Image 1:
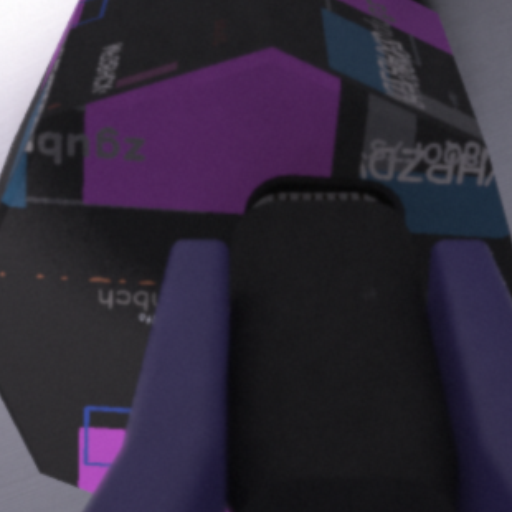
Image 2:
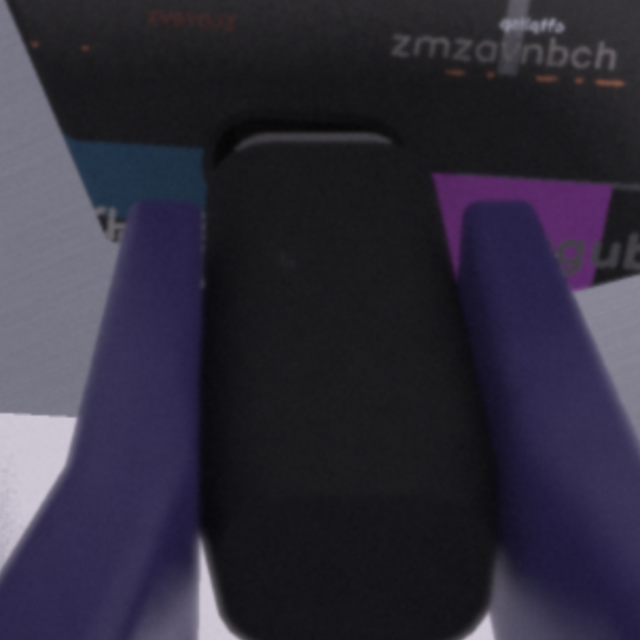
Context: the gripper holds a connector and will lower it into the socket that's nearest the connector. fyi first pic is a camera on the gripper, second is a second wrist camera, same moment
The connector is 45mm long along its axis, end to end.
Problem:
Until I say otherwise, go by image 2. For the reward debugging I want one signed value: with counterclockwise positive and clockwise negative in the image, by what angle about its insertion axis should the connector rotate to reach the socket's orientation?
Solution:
-4°

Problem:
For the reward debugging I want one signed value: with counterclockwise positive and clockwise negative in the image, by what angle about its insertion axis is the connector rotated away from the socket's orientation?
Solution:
4°

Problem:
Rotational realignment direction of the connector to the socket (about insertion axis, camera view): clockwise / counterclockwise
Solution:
clockwise

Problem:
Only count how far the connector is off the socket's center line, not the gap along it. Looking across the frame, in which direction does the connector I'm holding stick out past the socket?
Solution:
To the right.
